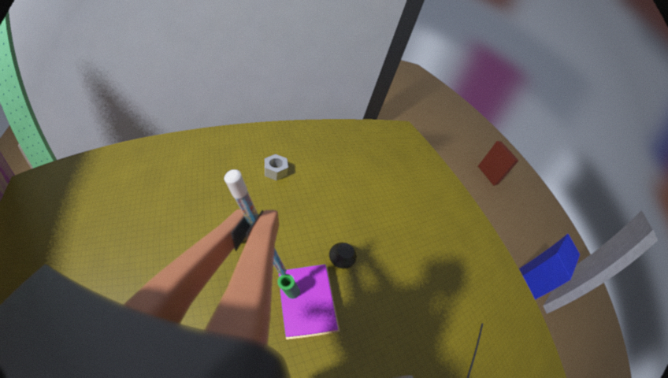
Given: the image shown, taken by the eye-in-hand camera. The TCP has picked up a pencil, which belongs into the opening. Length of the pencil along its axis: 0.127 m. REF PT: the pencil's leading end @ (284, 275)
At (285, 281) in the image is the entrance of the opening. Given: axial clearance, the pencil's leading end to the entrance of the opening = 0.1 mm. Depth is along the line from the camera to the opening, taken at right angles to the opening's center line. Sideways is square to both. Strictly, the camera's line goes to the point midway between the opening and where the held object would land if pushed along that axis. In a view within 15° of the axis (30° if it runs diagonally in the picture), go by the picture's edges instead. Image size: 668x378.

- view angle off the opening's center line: 20°
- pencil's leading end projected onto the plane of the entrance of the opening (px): (284, 275)
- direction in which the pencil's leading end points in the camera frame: [0.00, 0.61, 0.79]
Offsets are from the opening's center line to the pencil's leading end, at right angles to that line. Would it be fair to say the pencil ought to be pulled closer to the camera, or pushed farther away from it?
pulled
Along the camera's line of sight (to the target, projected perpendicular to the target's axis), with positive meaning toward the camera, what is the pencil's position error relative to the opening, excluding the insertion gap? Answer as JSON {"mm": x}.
{"mm": -5.4}
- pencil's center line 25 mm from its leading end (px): (278, 265)
